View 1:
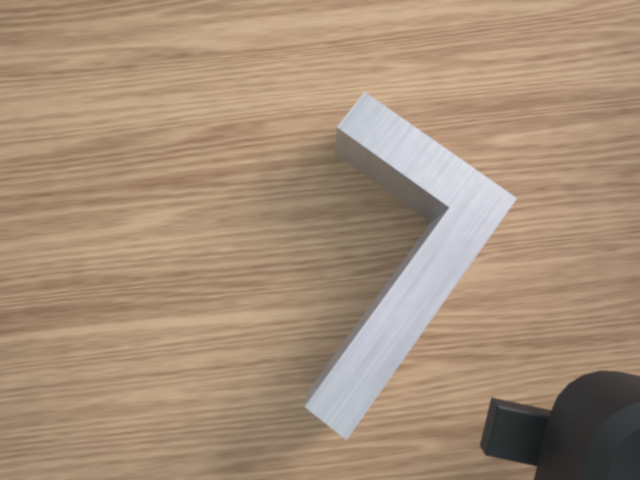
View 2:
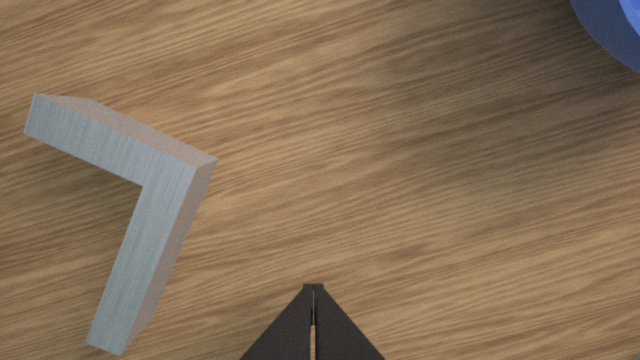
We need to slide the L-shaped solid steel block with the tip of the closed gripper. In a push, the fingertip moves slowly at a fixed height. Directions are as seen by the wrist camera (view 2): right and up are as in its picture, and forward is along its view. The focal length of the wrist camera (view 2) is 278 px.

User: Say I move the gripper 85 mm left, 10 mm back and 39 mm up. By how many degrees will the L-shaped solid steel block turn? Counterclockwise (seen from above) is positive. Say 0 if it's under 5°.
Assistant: 0
